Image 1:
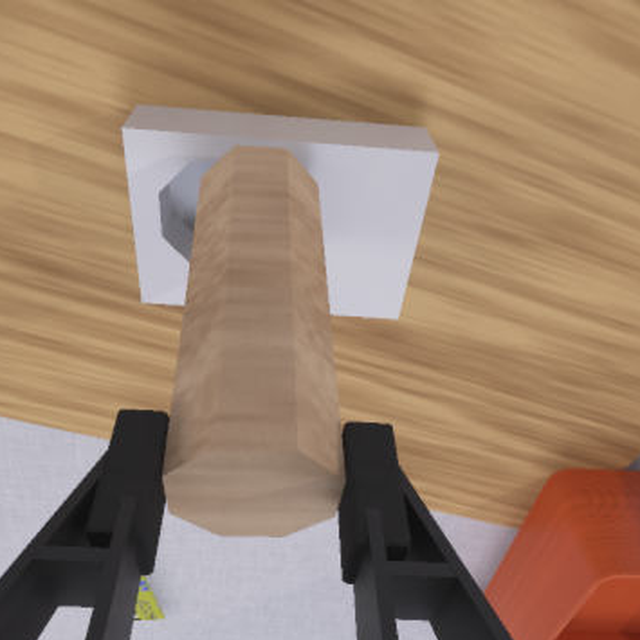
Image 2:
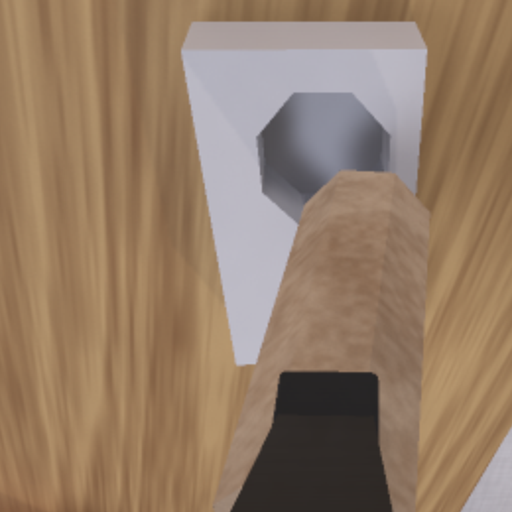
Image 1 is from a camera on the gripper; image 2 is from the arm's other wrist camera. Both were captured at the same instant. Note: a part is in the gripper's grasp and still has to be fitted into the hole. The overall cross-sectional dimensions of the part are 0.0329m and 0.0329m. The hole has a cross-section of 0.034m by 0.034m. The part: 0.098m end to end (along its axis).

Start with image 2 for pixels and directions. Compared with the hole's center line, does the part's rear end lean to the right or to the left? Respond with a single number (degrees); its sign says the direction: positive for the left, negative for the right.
+10

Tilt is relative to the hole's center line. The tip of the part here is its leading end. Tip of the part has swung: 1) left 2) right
2

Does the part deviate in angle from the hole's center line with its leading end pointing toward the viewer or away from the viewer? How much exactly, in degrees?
1° toward

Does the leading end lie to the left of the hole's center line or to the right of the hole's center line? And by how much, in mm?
9 mm right

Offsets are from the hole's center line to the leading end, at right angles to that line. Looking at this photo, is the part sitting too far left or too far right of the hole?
It's sitting too far right.

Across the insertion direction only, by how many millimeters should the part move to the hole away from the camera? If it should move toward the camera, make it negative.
-15 mm
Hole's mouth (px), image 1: (214, 219)
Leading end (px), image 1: (259, 202)
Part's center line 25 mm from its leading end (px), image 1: (258, 256)
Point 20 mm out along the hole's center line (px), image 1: (208, 249)
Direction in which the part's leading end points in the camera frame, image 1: [-0.01, -0.80, 0.59]
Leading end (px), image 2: (366, 232)
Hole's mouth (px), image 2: (324, 164)
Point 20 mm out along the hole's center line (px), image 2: (327, 200)
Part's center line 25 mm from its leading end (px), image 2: (357, 286)
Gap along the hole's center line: 10 mm
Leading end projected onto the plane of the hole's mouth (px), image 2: (363, 215)
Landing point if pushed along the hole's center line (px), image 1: (260, 189)

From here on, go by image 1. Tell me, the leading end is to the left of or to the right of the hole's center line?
Right
